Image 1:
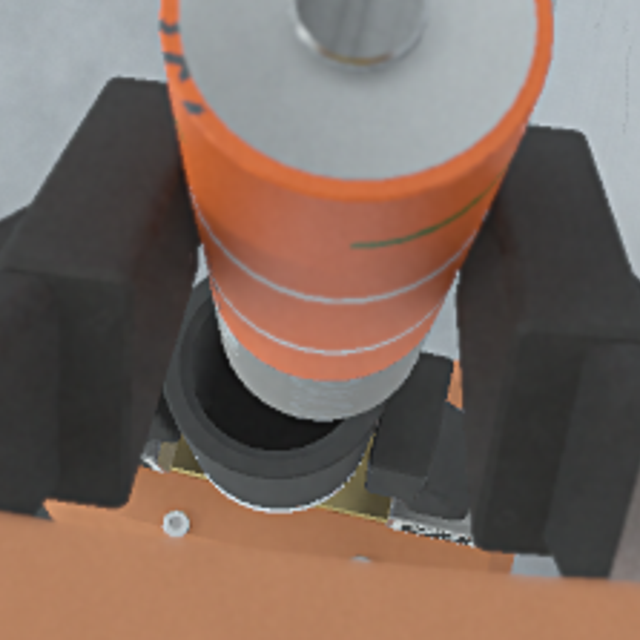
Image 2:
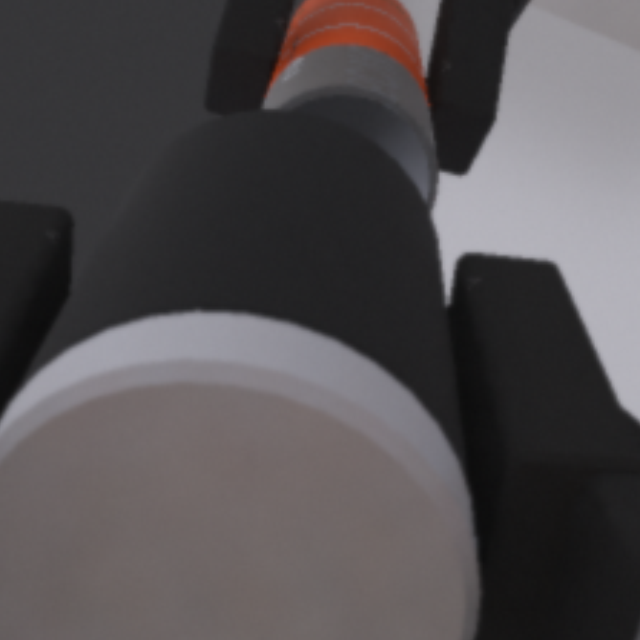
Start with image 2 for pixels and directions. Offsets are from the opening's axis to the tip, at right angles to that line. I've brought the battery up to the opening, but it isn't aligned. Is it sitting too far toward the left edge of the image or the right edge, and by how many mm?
The right edge, 5 mm

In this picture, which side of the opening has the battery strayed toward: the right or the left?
It has strayed toward the right.

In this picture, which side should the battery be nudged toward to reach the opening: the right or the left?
It should be nudged toward the left.
